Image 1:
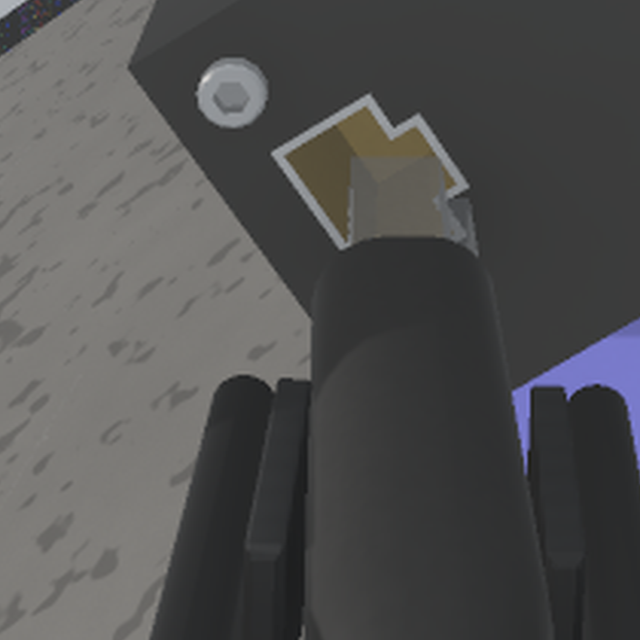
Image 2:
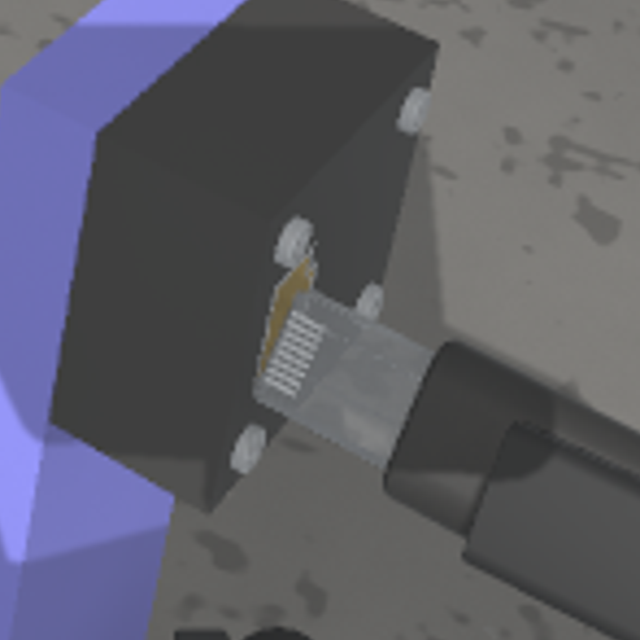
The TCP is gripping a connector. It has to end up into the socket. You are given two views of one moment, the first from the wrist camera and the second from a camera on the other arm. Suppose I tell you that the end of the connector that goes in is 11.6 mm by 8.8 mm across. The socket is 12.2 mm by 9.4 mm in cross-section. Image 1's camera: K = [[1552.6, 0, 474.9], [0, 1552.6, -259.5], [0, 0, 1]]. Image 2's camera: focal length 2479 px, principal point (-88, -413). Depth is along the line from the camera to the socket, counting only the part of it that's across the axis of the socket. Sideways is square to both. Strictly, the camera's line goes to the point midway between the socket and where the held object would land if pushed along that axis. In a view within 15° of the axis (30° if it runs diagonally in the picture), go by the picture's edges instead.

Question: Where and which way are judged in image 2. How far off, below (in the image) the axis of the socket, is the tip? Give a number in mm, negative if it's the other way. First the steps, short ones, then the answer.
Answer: Tip at (282, 342), socket at (283, 317)
Gap along the axis ≈ 0.4 mm
Pushed straight in, it lands at (278, 340)
Its miss has a component of 22.4 px toward the bottom of the picture
Scale that way ≈ 10.06 px/mm
Offset = 22.4 / 10.06 = 2.2 mm
Answer: 2.2
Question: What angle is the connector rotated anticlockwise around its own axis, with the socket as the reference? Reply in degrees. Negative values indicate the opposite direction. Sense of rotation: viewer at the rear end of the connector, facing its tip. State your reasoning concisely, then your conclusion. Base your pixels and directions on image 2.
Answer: Across its tip, its midline runs from (259, 396) to (304, 289)
Matched to the socket, that would run from (271, 385) to (293, 298)
So it's rolled about 34° clockwise
Answer: -34
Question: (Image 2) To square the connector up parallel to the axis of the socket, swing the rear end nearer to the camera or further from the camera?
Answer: nearer
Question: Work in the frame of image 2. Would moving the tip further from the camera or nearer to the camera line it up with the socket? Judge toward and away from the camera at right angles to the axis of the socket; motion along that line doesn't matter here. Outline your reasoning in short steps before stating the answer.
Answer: Image 2: tip at (282, 342), socket at (283, 317)
Image 1: tip at (393, 228), socket at (370, 194)
Let g be the gap along the axis, d the offset away from image 2's camera, and s the offset downward in image 2
s ≈ 2.2 mm
In image 2 it looks 0.9 mm out along the axis: 0.97 g + 0.26 d = 0.9
In image 1 it looks 1.8 mm across the axis (right is positive): 0.99 d - 0.11 s = 1.8
Solving: g = 0.4 mm, d = 2.1 mm
Answer: nearer
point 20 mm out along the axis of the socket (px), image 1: (362, 355)
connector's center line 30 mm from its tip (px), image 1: (412, 507)
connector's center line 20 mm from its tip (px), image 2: (464, 439)
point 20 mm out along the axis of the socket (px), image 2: (464, 414)
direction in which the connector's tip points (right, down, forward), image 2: [-0.83, -0.34, 0.45]
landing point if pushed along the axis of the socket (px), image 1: (393, 225)
